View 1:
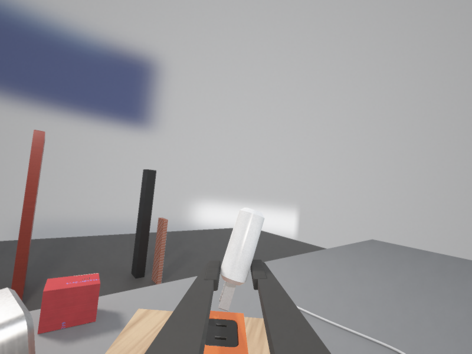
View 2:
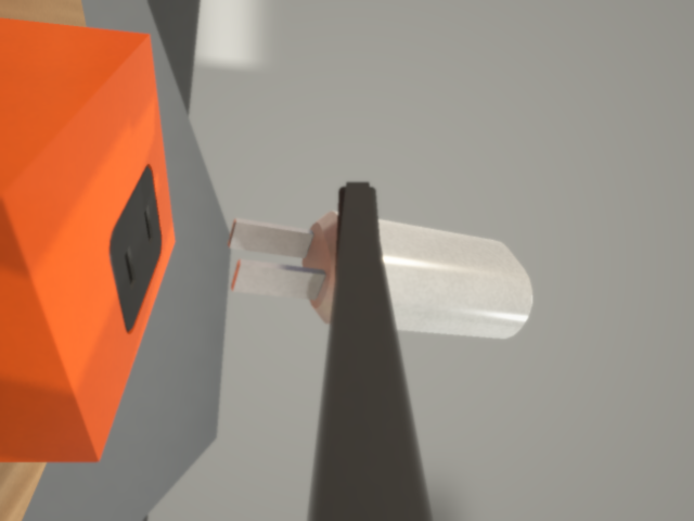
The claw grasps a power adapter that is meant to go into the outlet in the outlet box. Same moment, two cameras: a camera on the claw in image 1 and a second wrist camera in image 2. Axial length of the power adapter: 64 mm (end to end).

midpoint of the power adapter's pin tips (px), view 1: [223, 305]
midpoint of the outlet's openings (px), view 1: [221, 331]
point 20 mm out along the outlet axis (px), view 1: [224, 299]
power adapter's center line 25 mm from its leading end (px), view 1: [235, 266]
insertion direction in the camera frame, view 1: [-0.09, 0.99, -0.05]
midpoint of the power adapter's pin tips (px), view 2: [232, 252]
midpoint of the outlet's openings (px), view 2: [140, 246]
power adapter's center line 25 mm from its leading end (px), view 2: [355, 269]
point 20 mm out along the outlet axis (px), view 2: [252, 252]
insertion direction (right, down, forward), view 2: [-0.99, -0.05, -0.14]
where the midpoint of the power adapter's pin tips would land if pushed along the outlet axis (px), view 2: [139, 248]
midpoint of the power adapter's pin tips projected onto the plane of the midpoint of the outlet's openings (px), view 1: [220, 332]
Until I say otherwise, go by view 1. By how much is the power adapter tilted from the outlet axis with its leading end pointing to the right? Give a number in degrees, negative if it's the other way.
-13
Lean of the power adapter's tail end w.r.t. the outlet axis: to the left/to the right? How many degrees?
13° right
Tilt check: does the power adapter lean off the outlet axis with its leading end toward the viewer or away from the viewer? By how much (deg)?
9° toward
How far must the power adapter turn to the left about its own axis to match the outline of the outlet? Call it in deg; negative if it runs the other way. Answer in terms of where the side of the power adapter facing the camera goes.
-1
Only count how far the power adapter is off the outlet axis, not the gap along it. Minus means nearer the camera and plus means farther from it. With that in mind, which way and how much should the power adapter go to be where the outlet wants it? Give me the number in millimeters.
+1 mm
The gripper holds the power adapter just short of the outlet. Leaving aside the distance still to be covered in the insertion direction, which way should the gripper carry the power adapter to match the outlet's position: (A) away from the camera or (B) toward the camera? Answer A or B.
A
